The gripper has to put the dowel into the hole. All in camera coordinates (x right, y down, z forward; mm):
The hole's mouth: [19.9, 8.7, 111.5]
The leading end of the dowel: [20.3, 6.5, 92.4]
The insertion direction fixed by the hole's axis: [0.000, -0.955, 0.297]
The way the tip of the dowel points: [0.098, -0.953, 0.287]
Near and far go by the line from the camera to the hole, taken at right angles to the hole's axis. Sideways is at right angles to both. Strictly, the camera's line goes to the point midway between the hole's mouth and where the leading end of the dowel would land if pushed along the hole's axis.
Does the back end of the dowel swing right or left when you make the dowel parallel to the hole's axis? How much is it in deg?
Right, 6°

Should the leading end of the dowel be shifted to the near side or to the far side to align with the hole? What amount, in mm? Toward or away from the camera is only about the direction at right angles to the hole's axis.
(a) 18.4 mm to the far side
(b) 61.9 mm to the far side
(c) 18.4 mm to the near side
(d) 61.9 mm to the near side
a

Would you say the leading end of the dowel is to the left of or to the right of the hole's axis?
Right
